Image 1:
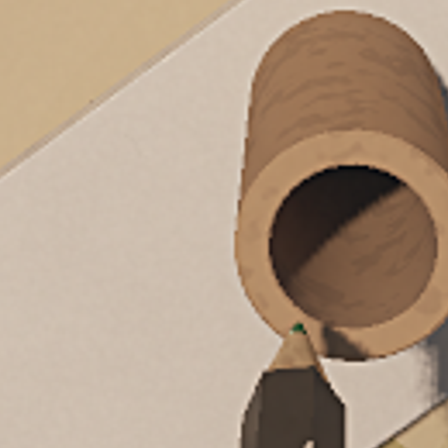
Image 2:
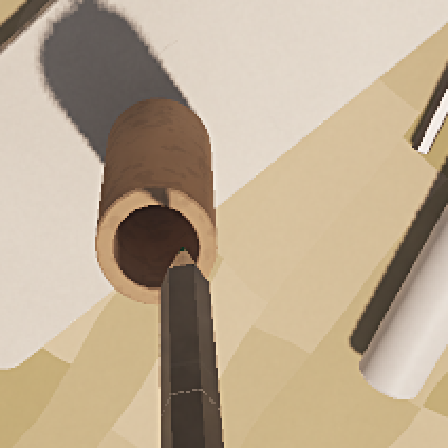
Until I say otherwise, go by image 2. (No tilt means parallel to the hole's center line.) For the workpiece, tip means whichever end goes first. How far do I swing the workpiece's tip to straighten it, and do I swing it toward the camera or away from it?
2°, toward the camera
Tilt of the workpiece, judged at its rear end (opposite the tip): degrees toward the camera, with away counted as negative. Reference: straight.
2°
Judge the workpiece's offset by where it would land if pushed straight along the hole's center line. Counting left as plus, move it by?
4.4 mm
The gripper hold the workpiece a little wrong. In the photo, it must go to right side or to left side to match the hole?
Left side
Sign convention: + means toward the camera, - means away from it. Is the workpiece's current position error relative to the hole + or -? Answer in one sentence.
The error is +.
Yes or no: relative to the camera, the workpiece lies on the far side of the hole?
No
